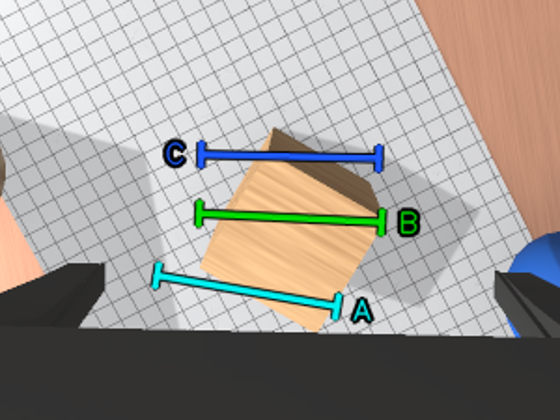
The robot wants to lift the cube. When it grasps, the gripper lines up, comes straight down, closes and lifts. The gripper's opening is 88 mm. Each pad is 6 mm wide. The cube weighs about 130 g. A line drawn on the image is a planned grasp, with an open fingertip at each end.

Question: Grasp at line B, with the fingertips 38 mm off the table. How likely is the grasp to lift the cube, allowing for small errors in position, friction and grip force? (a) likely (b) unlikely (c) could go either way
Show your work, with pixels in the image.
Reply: Open fingertips: (199, 213) and (381, 222)
Way in: clear.
The fingers overlap it by 22 mm from their tips.
Width at the pads: 70 mm
Once gripped, the pads press on it about 25° from head-on.
Weight: about 130 g
Center of mass: (293, 220), 4 mm horizontally from the middle of where it's gripped
The pads can hold that.
Answer: a
